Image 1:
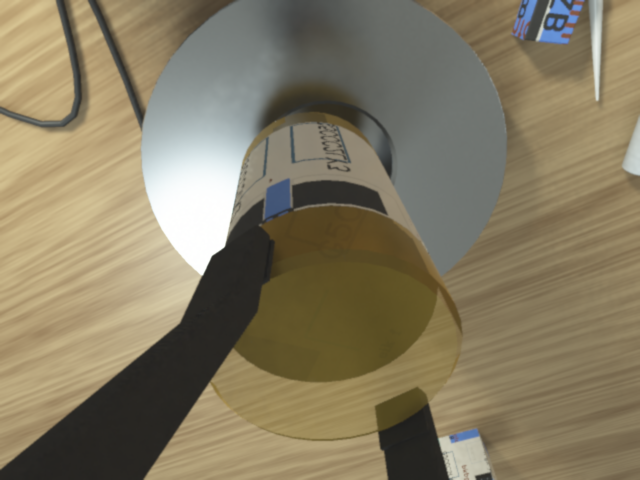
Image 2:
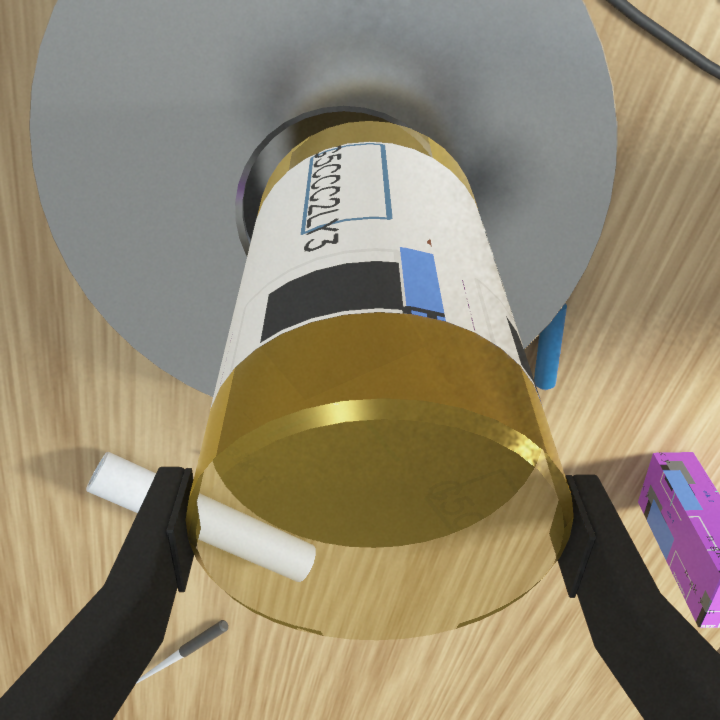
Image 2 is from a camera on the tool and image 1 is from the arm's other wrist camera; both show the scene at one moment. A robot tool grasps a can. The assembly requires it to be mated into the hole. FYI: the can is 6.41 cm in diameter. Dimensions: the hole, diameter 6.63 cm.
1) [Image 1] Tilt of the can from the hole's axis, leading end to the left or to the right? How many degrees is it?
left, 4°
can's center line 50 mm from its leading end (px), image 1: (317, 235)
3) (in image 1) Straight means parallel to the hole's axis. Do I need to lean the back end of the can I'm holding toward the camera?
No.
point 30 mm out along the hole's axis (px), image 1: (327, 201)
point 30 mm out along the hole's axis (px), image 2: (343, 261)
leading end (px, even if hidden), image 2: (367, 226)
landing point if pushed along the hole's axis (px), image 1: (310, 166)
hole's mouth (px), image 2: (345, 220)
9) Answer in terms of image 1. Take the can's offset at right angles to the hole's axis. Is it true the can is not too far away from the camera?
Yes
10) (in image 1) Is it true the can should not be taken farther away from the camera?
No
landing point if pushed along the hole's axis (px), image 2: (366, 207)
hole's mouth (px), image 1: (326, 171)
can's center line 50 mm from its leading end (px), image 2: (371, 325)
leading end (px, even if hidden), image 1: (310, 180)
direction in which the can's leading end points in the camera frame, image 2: [-0.01, -0.63, 0.77]
